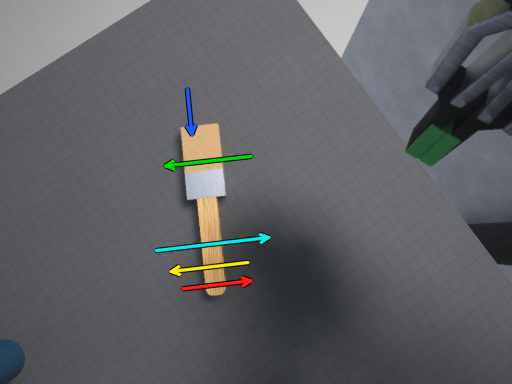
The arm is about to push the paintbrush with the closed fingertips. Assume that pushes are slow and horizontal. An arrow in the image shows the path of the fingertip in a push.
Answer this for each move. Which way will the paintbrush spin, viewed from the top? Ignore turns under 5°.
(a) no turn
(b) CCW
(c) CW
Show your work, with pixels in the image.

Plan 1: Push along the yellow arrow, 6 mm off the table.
Center of mass: [207, 196]
Path: [247, 262] to [171, 271]
Looking along the push, its line passes 66 mm left of the center of mass.
Pushing on the left turns it clockwise.
Answer: c
